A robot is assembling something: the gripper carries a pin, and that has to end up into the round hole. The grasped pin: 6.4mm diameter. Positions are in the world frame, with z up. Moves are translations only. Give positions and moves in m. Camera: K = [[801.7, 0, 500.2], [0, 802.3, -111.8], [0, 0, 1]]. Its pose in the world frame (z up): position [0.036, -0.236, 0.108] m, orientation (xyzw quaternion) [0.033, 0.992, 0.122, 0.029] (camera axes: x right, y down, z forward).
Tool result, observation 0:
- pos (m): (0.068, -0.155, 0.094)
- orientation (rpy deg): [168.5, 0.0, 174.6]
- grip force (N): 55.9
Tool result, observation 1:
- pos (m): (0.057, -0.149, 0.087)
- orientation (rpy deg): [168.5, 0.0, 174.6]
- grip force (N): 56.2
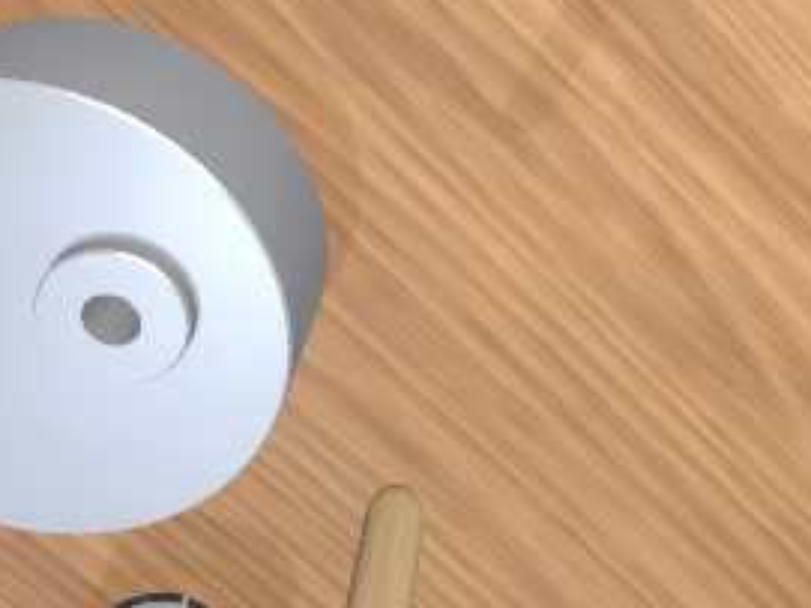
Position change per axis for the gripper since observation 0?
(-0.011, 0.006, -0.007)

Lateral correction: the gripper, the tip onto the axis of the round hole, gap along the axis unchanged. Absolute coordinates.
(0.098, -0.158, 0.087)

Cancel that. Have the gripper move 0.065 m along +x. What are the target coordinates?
(0.122, -0.149, 0.087)
